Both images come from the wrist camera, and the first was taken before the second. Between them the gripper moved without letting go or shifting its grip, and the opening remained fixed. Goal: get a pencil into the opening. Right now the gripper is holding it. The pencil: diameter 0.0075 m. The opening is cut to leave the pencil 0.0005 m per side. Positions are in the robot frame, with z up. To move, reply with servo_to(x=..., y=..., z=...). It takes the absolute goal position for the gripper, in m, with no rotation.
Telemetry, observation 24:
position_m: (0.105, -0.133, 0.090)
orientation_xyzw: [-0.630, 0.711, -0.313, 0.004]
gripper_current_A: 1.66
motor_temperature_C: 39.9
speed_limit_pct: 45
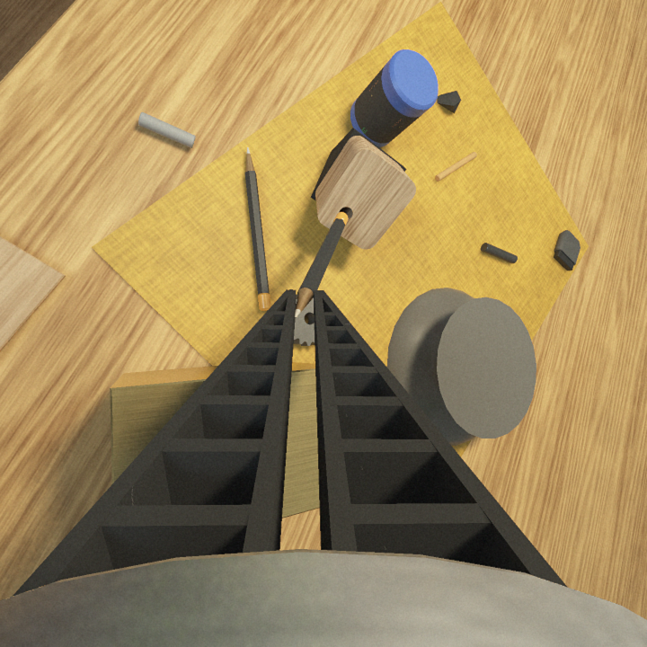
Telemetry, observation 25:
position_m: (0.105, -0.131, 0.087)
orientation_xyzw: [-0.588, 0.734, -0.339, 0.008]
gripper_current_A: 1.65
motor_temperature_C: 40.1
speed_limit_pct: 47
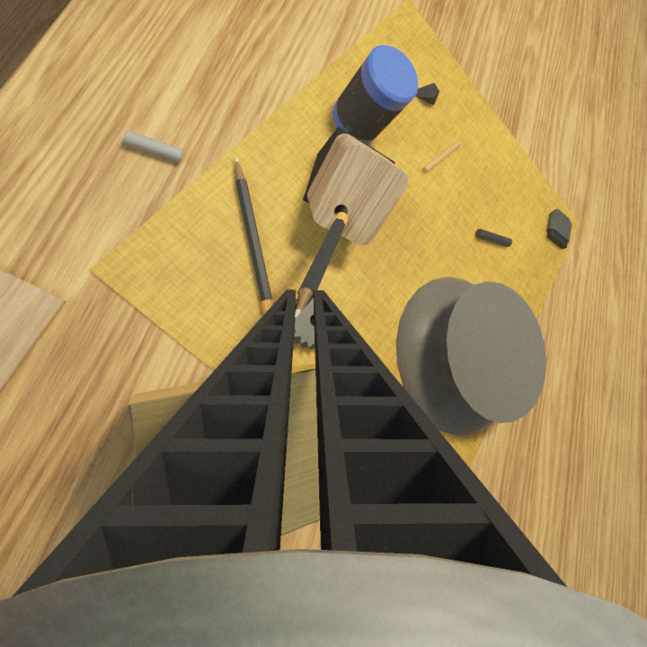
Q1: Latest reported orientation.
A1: [-0.588, 0.734, -0.339, 0.008]
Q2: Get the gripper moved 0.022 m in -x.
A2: servo_to(x=0.083, y=-0.131, z=0.087)
